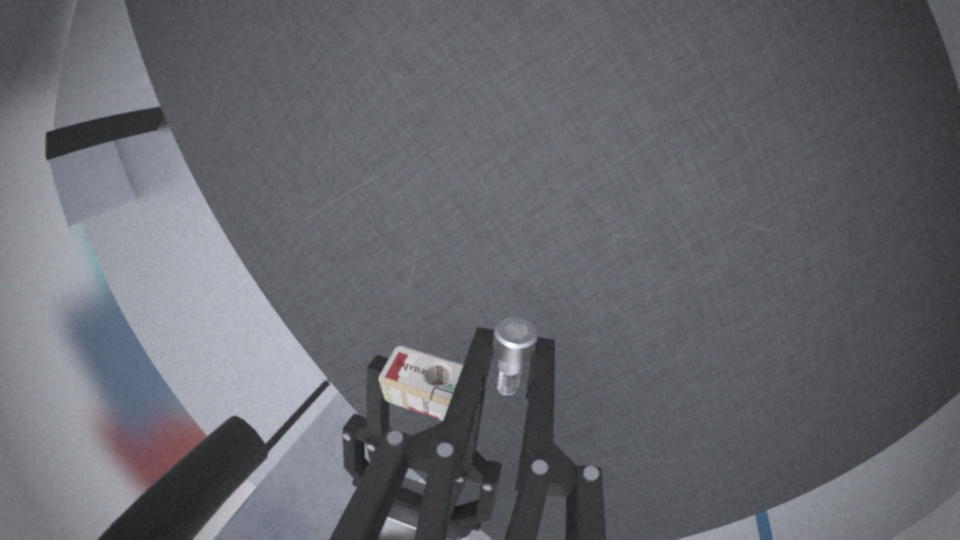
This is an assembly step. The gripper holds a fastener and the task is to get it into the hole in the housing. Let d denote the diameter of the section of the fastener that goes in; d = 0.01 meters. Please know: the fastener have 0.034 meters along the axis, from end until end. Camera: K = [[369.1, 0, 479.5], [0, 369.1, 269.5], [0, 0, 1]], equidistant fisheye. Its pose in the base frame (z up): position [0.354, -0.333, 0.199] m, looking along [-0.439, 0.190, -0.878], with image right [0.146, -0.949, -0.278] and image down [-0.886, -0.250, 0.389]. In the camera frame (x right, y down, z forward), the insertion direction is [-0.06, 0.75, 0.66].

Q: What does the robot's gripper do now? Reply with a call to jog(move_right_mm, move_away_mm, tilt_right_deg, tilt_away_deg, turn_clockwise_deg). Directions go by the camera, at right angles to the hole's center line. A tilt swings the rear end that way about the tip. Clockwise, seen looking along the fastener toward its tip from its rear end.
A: jog(-29.8, 4.0, 1, -5, 0)

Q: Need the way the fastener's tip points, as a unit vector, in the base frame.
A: [-0.98, -0.04, -0.19]

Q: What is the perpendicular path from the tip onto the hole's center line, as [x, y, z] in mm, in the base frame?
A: [-1.0, 29.8, 3.4]

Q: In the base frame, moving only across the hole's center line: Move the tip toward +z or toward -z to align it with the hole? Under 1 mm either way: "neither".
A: +z

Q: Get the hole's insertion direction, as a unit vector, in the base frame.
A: [-0.96, 0.00, -0.27]

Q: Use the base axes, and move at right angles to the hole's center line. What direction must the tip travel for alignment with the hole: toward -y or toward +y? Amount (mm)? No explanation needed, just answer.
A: +y, 29.8 mm

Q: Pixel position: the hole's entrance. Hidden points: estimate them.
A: (437,373)

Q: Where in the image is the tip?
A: (506,386)

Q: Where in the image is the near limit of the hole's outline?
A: (435,384)

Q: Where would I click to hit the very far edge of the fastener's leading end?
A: (506,377)

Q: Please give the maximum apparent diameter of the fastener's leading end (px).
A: 23 px

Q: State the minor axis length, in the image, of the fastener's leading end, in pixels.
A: 18 px

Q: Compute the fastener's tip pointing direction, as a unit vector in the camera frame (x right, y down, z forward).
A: [-0.05, 0.81, 0.59]

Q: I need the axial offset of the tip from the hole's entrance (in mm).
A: 1.7 mm

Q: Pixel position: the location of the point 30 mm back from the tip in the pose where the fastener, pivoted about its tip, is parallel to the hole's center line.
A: (516,343)
